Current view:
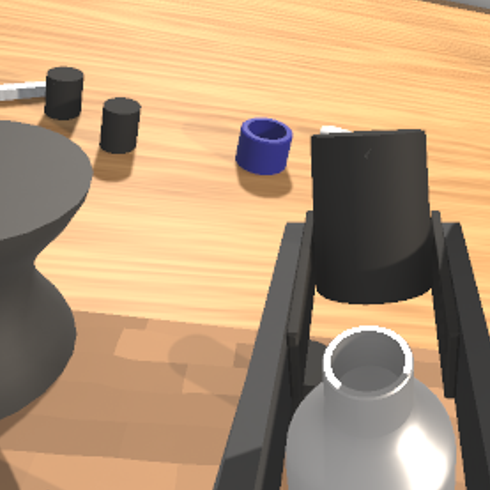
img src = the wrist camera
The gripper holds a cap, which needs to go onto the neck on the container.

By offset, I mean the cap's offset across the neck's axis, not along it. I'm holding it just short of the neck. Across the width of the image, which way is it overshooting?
To the right.
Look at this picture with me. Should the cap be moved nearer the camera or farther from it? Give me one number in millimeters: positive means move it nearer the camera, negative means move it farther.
+1.6 mm
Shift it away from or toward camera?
Toward
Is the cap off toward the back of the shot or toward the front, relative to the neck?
Toward the back
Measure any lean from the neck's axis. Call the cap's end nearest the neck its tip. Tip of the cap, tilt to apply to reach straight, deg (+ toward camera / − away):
-25.6°
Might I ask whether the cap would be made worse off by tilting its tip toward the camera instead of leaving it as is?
Yes
